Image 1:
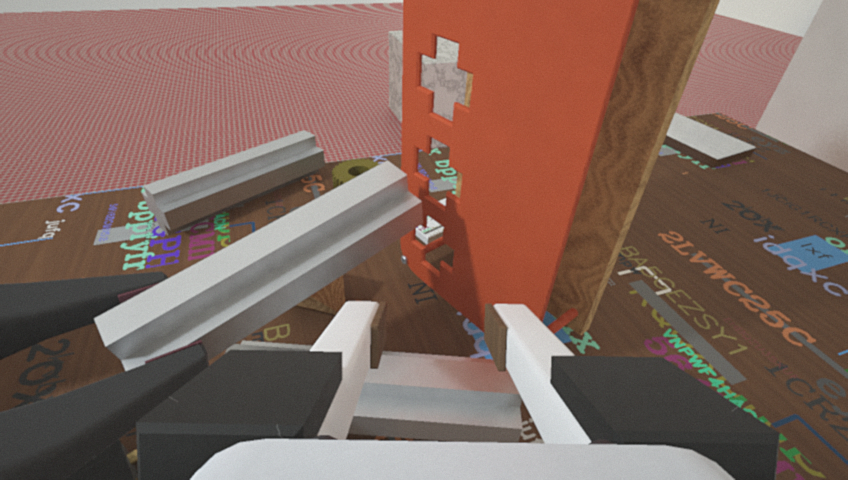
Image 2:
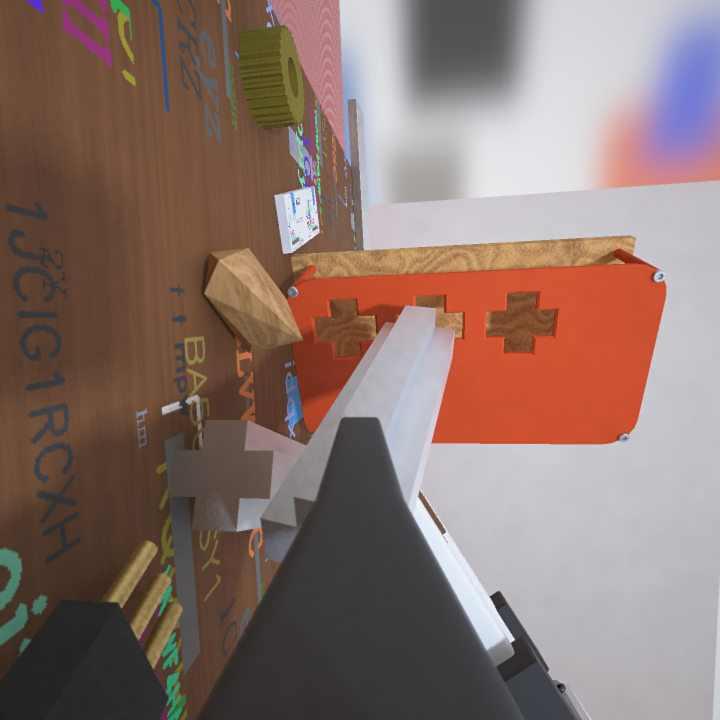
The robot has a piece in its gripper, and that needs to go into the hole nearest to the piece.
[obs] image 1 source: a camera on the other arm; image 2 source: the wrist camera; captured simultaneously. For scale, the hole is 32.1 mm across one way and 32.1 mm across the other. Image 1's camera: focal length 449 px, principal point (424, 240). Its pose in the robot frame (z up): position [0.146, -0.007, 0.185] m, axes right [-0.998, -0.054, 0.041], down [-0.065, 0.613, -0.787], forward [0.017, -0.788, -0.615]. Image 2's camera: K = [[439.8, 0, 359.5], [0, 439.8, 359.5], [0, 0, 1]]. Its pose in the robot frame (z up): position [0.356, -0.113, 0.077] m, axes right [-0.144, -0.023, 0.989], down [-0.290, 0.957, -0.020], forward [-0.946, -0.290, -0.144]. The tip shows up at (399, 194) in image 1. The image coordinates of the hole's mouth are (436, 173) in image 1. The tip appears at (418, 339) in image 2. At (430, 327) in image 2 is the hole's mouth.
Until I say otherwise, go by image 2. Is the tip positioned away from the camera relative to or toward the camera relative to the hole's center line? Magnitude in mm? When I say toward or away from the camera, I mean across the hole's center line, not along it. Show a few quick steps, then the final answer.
Image 2: tip at (418, 339), hole at (430, 327)
Image 1: tip at (399, 194), hole at (436, 173)
Let g be the gap along the axis, d the offset away from image 2's camera, and s the offset to the right in image 2
s ≈ -5.5 mm
In image 2 it looks 5.1 mm out along the axis: 0.37 g + 0.93 d + 0.03 s = 5.1
In image 1 it looks 18.9 mm out along the axis: 0.8 g - 0.47 d - 0.36 s = 18.9
Solving: g = 19.8 mm, d = -2.2 mm
Final answer: toward, 2.2 mm
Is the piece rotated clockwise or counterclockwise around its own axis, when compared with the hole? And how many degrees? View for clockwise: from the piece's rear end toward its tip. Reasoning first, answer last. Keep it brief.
Across its tip, its midline runs from (385, 335) to (453, 343)
Matched to the hole, that would run from (385, 337) to (454, 340)
So it's rolled about 5° clockwise
Final answer: clockwise, 5°
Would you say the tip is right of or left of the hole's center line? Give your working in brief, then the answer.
Tip at (418, 339), hole at (430, 327)
Gap along the axis ≈ 19.7 mm
Pushed straight in, it lands at (419, 323)
Its miss has a component of 11.0 px left
Scale that way ≈ 2.01 px/mm
Offset = 11.0 / 2.01 = 5.5 mm
Final answer: left
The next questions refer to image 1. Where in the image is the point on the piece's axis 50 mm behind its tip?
(305, 250)
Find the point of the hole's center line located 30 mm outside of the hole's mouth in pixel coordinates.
(384, 193)
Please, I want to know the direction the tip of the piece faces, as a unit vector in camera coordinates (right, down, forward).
[0.76, -0.50, 0.42]
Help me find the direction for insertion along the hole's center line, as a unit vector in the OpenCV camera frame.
[0.77, -0.37, 0.53]
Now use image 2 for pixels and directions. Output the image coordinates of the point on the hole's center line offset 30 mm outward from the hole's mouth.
(431, 352)
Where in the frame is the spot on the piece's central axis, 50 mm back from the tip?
(395, 394)
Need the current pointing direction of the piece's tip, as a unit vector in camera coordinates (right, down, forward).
[0.29, -0.44, 0.85]
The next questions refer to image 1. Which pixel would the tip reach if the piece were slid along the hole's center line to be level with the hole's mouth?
(432, 181)
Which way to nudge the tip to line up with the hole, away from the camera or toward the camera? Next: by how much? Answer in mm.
toward, 5.1 mm
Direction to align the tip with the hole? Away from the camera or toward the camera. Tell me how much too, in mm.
toward, 5.1 mm
